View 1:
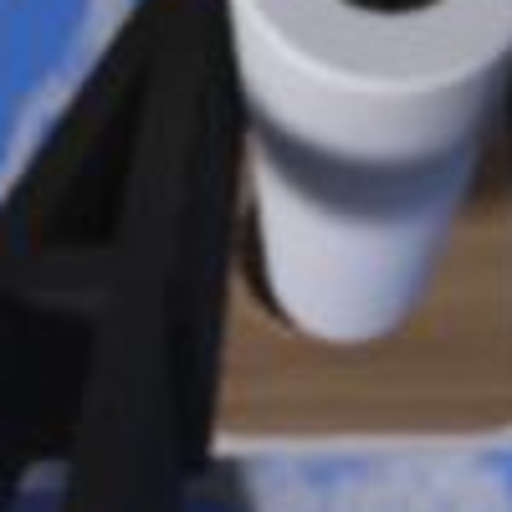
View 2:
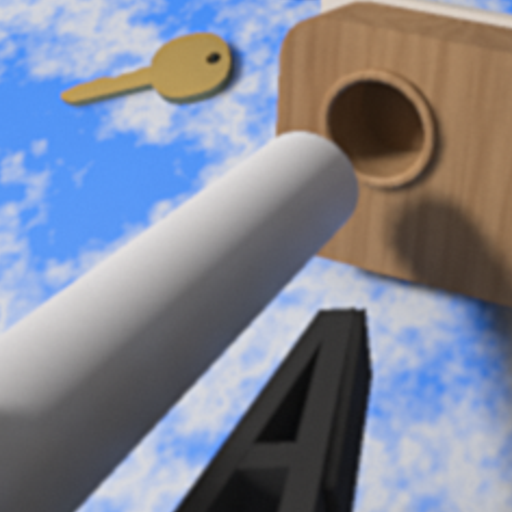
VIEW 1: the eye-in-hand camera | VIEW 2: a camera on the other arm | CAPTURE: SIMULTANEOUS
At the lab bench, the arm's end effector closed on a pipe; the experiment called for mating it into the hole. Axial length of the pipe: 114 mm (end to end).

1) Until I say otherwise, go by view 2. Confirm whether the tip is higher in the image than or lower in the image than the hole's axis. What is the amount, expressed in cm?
Lower, 0.4 cm
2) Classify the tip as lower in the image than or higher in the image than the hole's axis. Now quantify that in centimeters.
Lower, 0.4 cm
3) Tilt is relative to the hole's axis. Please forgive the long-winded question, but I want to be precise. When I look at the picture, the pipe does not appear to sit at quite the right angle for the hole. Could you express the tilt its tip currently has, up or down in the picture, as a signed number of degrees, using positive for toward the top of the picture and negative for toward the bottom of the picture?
+3°
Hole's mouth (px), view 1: (315, 240)
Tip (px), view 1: (349, 254)
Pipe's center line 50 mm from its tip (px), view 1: (360, 164)
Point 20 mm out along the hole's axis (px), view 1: (309, 214)
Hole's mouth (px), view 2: (375, 131)
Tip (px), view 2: (307, 183)
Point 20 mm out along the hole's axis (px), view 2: (330, 165)
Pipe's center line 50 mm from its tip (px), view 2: (125, 343)
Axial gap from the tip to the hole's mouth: 1.9 cm
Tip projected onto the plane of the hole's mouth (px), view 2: (352, 149)
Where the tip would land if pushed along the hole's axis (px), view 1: (352, 276)
